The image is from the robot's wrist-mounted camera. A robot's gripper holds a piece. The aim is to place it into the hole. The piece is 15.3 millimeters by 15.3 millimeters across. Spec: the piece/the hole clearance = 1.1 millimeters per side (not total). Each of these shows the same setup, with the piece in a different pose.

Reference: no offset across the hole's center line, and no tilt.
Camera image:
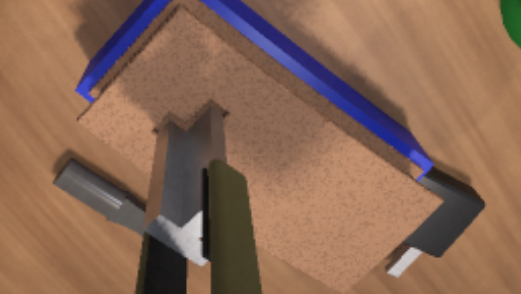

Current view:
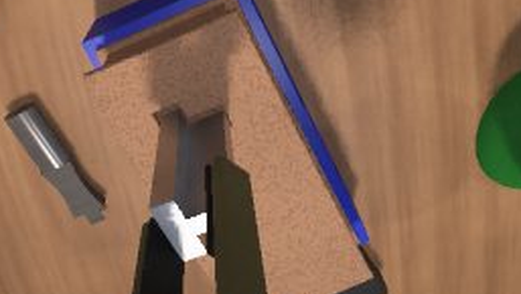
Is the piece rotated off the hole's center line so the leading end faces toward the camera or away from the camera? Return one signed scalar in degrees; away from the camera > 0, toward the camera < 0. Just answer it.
0
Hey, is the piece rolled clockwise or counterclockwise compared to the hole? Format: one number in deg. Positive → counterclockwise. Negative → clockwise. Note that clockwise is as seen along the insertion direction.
0
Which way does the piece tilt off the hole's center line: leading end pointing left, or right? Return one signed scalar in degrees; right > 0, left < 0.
0
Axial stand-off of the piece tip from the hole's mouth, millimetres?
0.2 mm

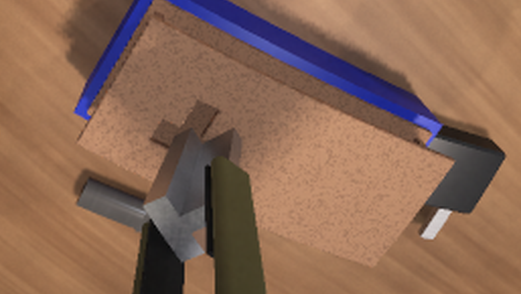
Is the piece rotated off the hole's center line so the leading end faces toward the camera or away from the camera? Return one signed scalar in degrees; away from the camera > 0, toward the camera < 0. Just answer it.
9
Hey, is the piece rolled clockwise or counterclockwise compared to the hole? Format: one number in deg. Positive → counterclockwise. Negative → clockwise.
-29
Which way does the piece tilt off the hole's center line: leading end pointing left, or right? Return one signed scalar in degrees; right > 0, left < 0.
6
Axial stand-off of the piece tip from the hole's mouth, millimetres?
4.3 mm

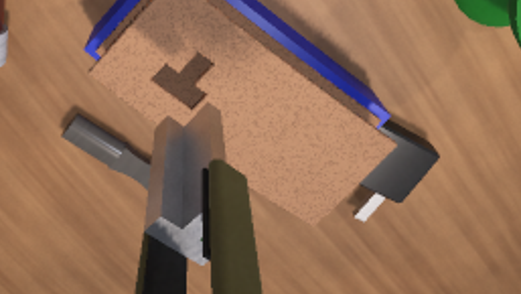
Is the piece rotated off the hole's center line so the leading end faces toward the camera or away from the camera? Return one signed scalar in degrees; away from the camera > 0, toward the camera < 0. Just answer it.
-1
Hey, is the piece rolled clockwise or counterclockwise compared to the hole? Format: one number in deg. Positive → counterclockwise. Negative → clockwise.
0
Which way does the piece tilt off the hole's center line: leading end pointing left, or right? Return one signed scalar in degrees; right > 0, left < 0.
1
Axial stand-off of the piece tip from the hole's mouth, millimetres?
38.2 mm

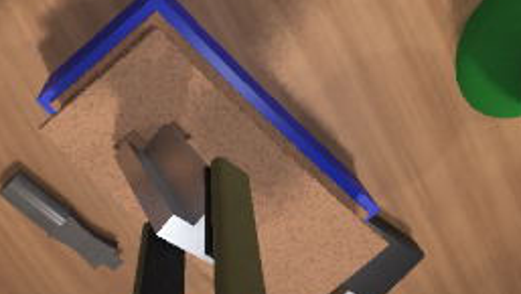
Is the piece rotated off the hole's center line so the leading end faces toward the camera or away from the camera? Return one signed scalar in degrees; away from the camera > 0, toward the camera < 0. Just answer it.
4
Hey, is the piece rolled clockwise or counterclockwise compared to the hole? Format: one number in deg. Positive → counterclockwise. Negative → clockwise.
7
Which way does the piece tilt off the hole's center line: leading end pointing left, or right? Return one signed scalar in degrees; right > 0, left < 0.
-14
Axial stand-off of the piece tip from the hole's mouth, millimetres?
2.7 mm
